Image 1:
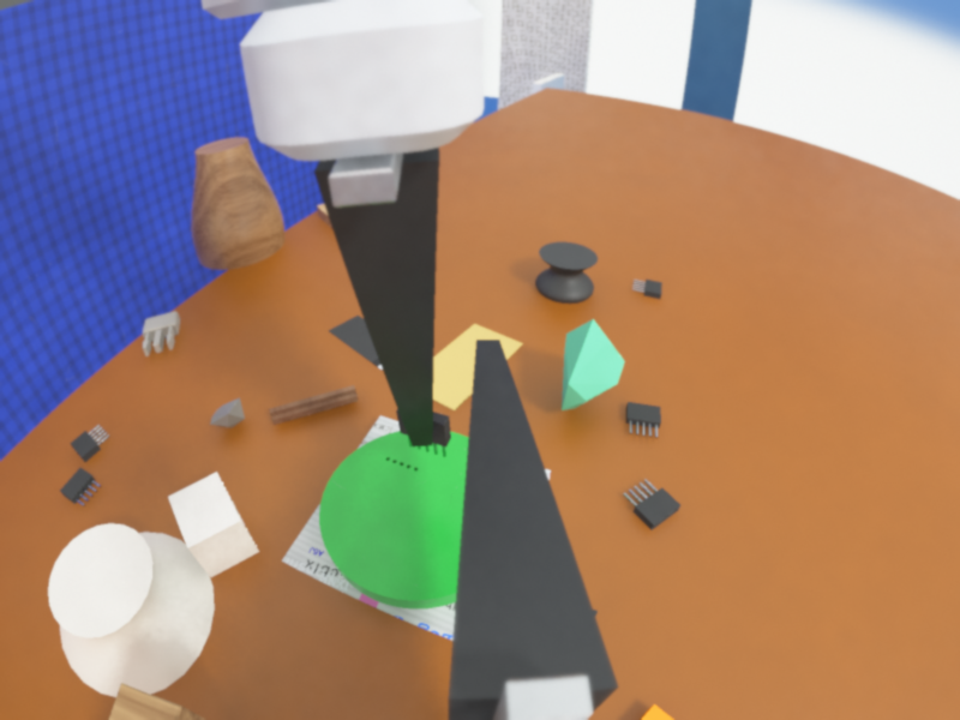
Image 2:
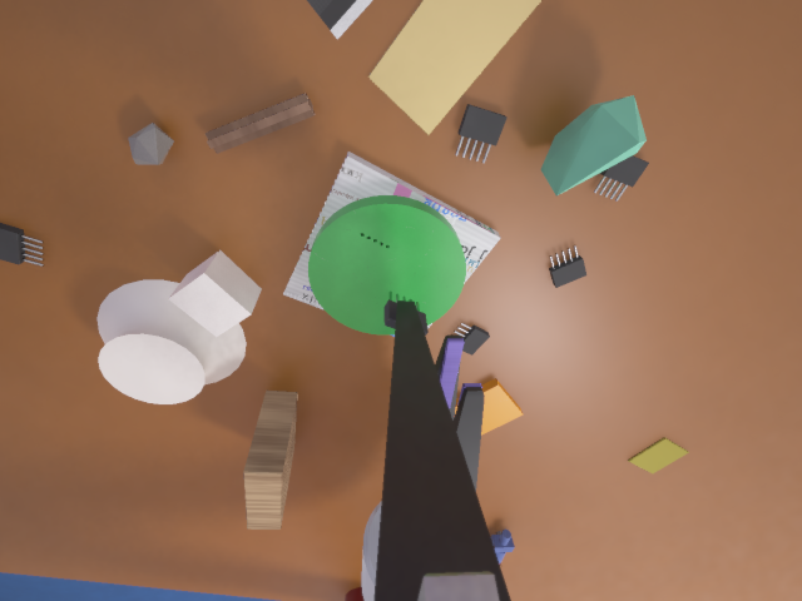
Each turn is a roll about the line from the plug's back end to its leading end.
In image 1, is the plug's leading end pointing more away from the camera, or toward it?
away
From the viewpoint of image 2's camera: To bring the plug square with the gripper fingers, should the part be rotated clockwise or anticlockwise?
anticlockwise
